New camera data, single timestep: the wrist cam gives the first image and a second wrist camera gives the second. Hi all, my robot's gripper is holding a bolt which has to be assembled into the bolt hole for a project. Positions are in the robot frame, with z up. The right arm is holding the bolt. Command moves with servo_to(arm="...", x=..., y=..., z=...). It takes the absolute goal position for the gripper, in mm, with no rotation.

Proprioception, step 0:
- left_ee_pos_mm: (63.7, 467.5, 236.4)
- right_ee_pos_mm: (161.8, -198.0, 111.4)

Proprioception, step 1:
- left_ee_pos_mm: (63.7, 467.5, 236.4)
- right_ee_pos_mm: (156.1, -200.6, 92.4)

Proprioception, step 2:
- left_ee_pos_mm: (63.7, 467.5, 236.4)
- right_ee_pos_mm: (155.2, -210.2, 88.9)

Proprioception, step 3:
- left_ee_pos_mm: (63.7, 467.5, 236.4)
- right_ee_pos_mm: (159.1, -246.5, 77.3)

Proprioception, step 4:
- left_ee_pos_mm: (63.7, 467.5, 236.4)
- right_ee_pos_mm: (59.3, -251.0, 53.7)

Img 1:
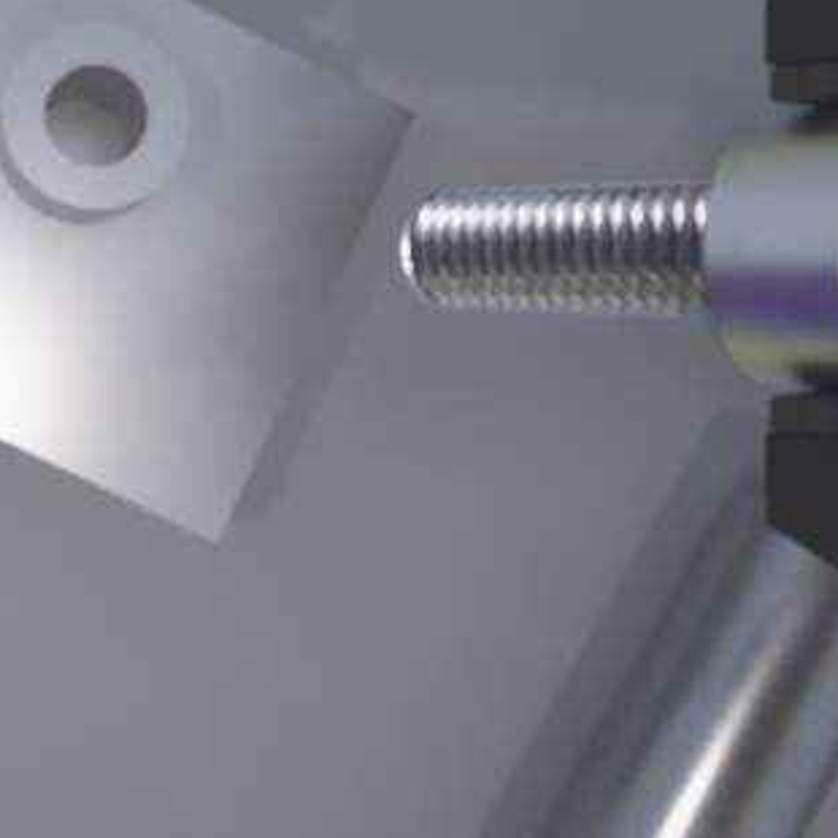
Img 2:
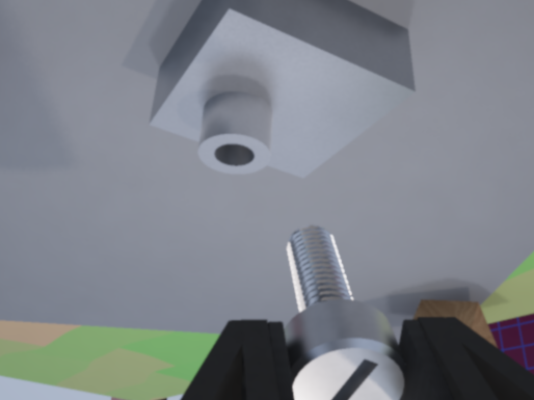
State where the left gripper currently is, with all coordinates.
(63.7, 467.5, 236.4)

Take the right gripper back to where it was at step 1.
servo_to(arm="right", x=156.1, y=-200.6, z=92.4)

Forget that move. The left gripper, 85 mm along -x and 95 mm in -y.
servo_to(arm="left", x=-21.3, y=372.5, z=236.4)
